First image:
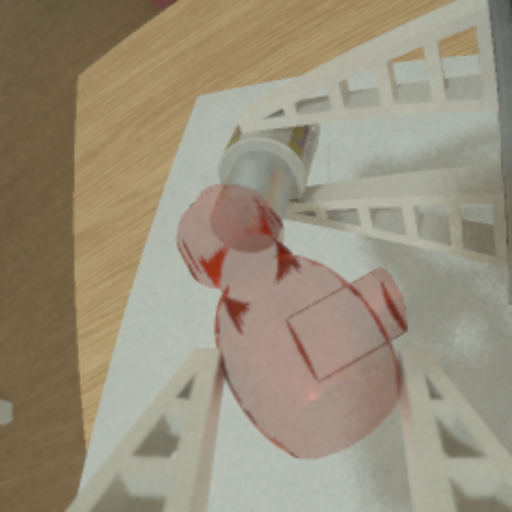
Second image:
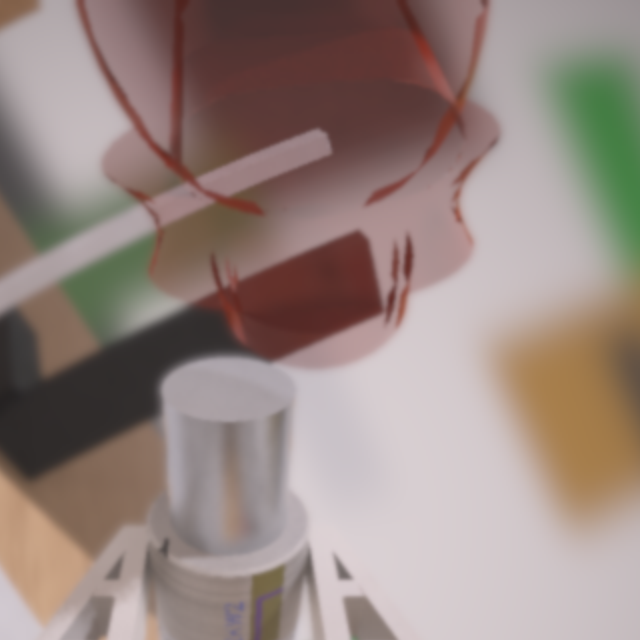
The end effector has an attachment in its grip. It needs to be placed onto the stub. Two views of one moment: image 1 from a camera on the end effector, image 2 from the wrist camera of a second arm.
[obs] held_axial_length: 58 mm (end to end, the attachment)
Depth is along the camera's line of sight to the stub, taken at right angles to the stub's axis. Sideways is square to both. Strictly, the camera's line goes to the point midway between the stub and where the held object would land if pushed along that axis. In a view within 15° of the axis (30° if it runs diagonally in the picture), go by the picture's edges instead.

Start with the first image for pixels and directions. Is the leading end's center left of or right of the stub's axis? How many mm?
4.6 mm left
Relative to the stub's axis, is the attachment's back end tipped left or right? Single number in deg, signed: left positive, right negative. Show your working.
Leading end at [223, 227]
50 mm back along its center line: [323, 385]
If it were straight, that would be at [159, 403]
The difference has a component of 149.6 px right
At about 5.58 px/mm, that's 149.6 / 5.58 = 26.8 mm
Its back end leans asin(26.8 / 50) = 32° that way, so its leading end points left
Answer: -32
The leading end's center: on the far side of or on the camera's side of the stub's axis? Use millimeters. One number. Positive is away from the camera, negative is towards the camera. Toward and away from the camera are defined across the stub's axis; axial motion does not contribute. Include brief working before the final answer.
The first image: leading end at [223, 227], stub at [244, 225]
The second image: leading end at [314, 291], stub at [228, 386]
Let g be the gap along the axis, d the offset away from the first image's camera, and s the offset to the right in the first image
s ≈ -4.6 mm
In the first image it looks 2.0 mm out along the axis: 0.65 g + 0.76 d + 0.02 s = 2.0
In the second image it looks 10.8 mm across the axis (right is positive): -0.82 d - 0.57 s = 10.8
Solving: g = 14.9 mm, d = -10.0 mm
Answer: -10.0
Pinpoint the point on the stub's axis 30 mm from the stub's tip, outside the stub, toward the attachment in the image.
[216, 306]
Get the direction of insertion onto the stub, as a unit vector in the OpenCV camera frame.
[0.13, -0.76, 0.64]
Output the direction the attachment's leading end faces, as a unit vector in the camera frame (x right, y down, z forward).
[-0.46, -0.70, 0.56]
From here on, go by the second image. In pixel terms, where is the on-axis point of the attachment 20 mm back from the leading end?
[305, 177]
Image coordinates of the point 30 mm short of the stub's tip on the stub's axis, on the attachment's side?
[228, 169]
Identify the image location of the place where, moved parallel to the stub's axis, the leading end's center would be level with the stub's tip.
[307, 393]
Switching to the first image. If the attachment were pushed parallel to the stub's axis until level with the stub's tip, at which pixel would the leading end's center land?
[238, 191]
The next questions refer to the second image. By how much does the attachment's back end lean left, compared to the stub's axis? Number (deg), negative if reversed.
+7
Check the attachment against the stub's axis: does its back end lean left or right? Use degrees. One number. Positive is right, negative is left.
-7
